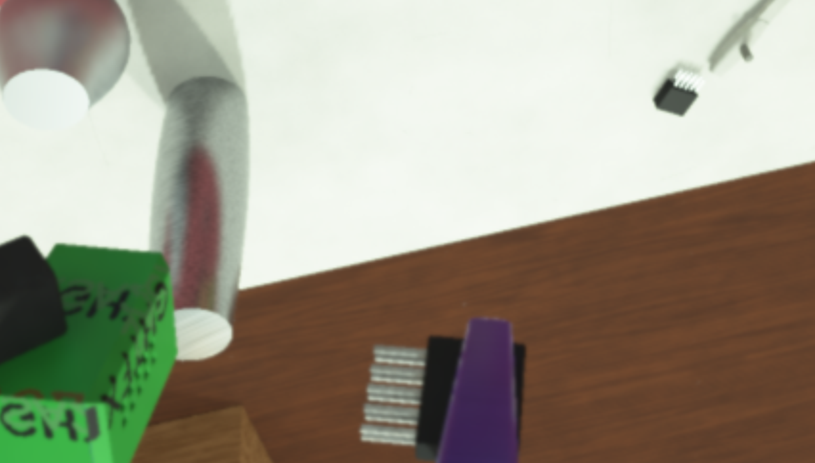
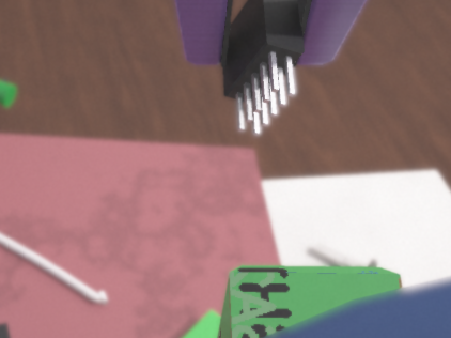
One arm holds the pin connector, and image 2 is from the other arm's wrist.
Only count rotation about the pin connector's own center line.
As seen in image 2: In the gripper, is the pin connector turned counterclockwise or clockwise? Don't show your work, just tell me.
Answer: Clockwise

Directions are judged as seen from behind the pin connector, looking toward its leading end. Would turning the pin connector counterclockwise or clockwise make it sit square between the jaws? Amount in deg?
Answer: Clockwise, 22°

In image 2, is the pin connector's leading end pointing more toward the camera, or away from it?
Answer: Toward

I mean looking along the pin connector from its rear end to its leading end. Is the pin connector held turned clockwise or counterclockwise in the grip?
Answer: Counterclockwise

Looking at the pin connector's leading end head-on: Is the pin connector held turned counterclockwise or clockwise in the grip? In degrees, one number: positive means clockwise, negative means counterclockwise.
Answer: +22
